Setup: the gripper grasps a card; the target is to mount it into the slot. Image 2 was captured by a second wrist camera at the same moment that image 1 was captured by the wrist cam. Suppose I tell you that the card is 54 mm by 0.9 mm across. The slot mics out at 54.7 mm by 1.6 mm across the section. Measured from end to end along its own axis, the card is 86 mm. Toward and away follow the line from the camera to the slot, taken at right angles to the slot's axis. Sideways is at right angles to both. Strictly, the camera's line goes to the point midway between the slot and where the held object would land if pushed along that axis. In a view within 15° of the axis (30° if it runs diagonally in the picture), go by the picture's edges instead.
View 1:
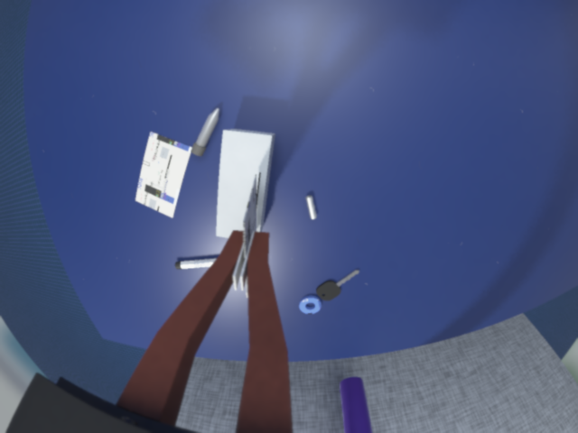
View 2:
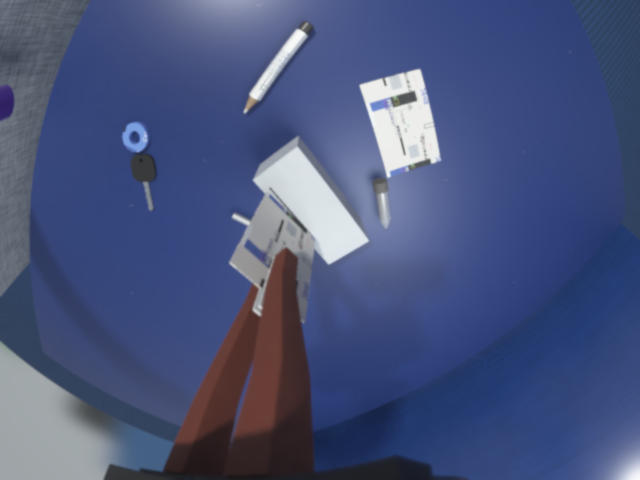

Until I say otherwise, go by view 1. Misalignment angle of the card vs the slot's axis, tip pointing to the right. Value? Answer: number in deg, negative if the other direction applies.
-5.5

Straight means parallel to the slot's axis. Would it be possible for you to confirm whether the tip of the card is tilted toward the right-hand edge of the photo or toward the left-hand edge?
It is tilted toward the left-hand edge.

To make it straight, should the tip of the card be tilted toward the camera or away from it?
The tip should be tilted 2.3° away from the camera.

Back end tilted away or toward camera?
away
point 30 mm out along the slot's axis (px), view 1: (251, 214)
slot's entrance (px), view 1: (256, 202)
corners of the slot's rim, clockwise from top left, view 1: (259, 173), (260, 173), (254, 229), (252, 229)
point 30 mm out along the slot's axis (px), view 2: (290, 233)

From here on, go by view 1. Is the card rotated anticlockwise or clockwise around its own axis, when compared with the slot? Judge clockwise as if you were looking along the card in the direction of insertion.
anticlockwise

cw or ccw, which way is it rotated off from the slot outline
ccw
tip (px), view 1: (255, 203)
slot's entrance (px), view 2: (292, 213)
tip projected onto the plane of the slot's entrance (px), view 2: (292, 213)
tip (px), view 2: (291, 215)
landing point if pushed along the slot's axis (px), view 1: (256, 202)
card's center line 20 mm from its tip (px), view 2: (287, 229)
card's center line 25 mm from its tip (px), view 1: (253, 216)

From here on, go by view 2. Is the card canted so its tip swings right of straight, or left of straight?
Right

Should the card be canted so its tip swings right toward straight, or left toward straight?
Left
